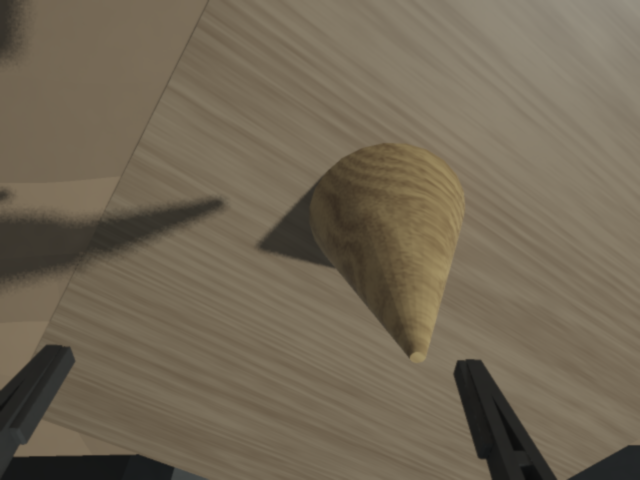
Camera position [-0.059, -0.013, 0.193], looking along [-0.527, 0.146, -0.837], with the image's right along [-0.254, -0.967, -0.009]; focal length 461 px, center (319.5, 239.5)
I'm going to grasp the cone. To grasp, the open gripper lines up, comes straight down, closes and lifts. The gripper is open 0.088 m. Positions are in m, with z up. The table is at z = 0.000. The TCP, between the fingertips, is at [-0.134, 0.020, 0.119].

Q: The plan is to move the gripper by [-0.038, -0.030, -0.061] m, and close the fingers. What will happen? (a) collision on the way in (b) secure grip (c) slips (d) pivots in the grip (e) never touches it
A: b

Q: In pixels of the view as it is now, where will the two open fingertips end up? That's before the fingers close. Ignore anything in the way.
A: [272, 284] and [505, 293]
